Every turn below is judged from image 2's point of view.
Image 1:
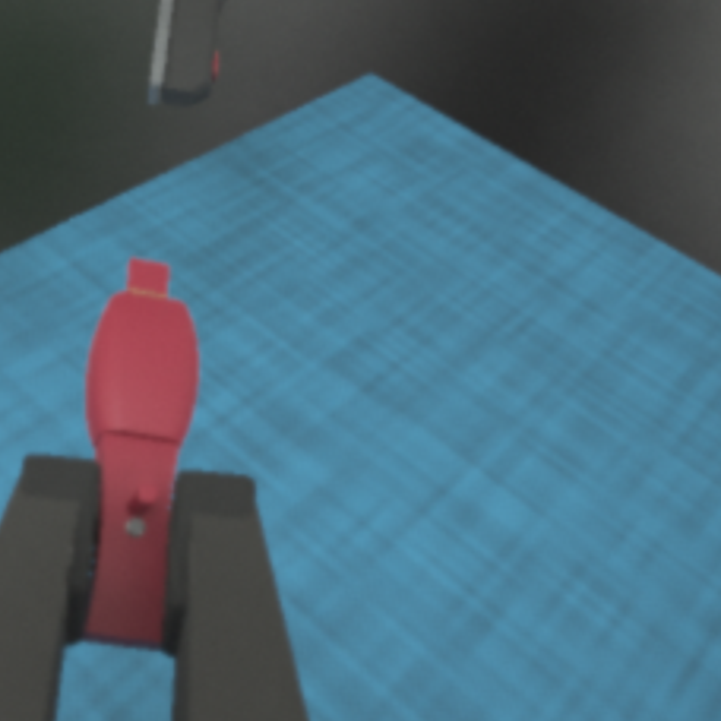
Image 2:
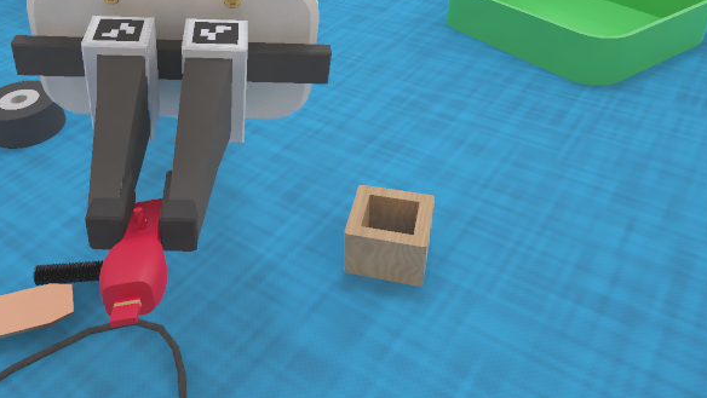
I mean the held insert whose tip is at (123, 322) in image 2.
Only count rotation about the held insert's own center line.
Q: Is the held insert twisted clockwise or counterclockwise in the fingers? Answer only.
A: counterclockwise

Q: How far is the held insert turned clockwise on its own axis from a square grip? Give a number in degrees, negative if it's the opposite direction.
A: -11
